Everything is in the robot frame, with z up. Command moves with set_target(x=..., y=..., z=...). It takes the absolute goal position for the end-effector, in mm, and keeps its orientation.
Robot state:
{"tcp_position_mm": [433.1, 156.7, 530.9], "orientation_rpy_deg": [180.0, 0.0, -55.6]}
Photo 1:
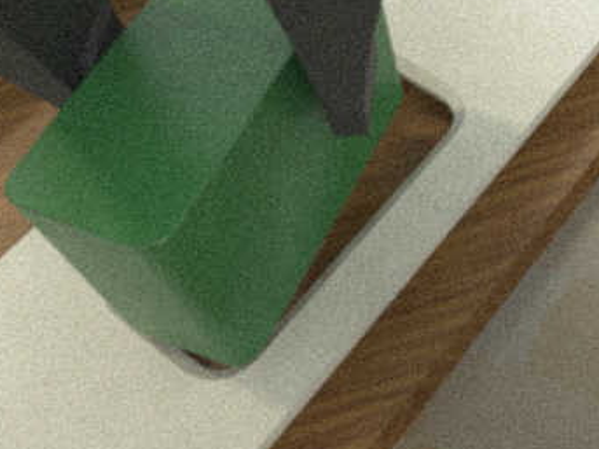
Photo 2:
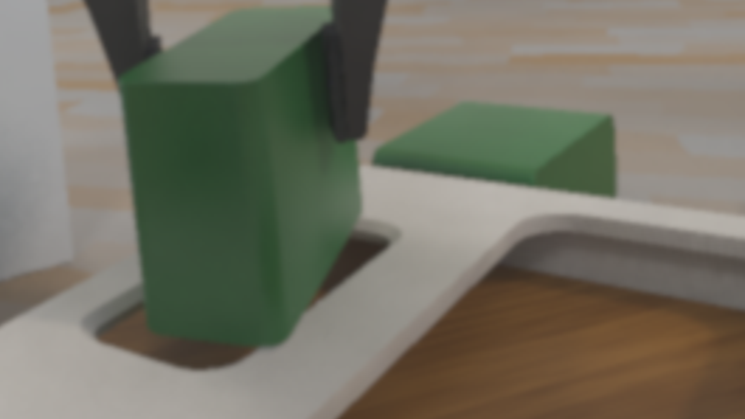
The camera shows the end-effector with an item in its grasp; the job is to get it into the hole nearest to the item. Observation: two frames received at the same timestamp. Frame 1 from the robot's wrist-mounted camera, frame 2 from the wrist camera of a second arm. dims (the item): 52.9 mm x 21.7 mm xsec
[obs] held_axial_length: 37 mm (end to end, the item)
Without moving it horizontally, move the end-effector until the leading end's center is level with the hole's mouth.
set_target(x=433.1, y=156.7, z=529.5)

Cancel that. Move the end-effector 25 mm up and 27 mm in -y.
set_target(x=433.1, y=129.7, z=555.9)
